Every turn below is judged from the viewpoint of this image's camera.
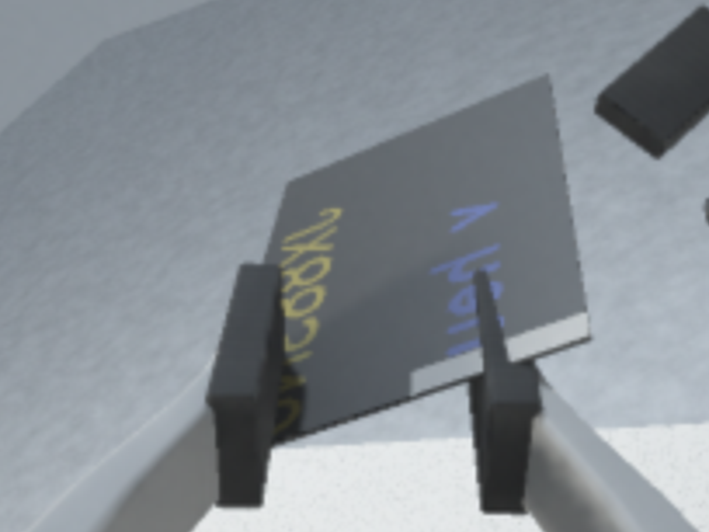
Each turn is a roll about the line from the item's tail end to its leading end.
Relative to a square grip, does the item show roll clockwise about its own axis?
No
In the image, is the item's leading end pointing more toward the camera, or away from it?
Away
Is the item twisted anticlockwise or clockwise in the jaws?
Anticlockwise
